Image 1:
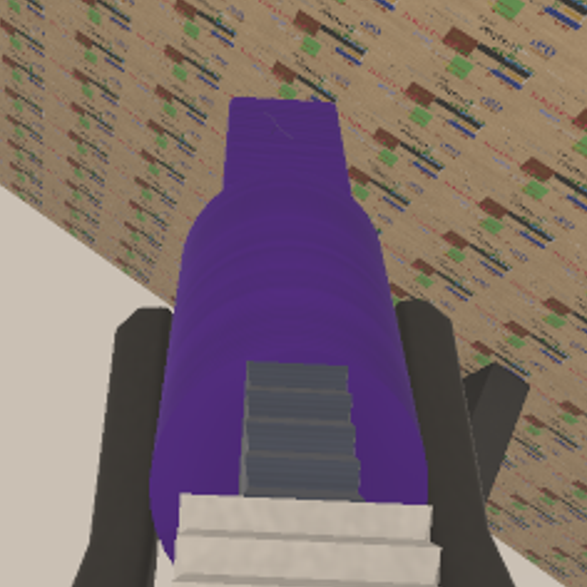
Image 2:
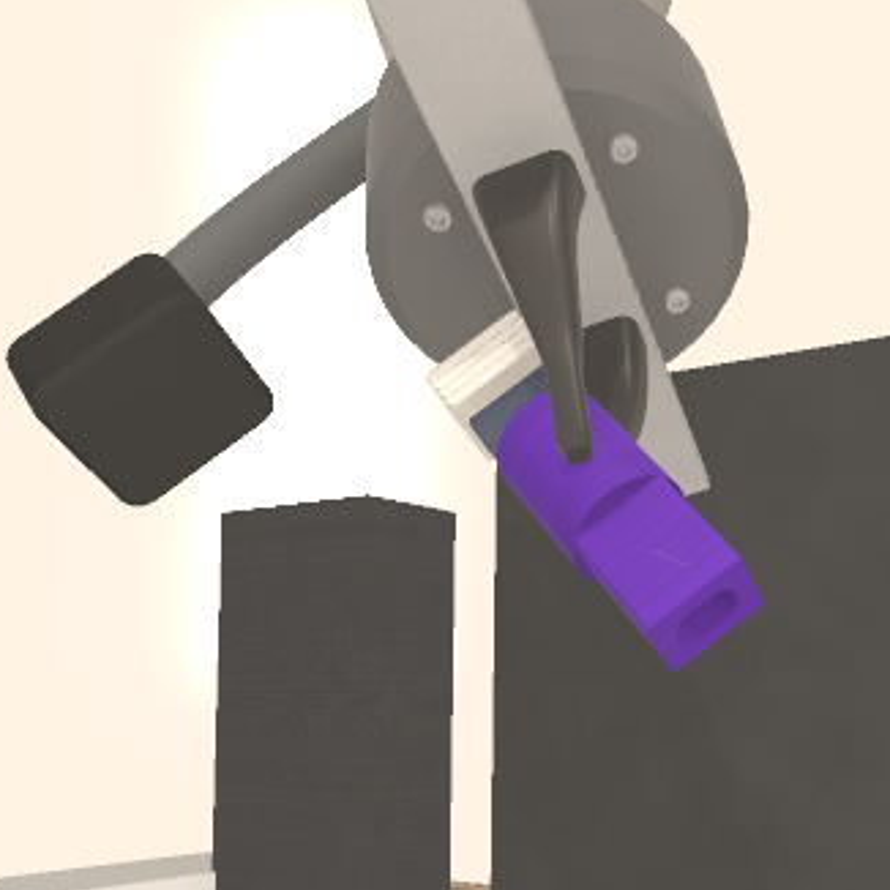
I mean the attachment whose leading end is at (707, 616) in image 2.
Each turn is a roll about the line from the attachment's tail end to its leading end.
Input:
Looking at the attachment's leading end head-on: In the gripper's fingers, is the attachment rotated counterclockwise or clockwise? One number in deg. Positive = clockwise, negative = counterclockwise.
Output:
-5
